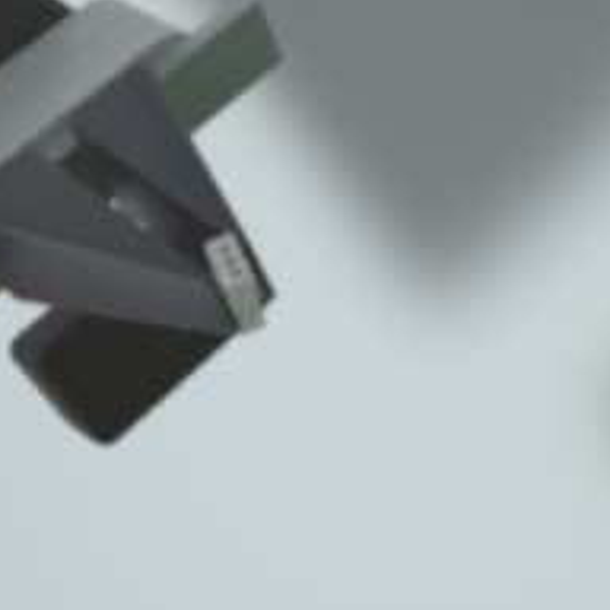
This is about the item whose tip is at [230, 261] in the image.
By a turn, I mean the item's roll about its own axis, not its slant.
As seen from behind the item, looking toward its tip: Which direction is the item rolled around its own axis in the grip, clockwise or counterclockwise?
counterclockwise
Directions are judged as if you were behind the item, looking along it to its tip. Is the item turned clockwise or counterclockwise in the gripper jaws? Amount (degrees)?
20° counterclockwise
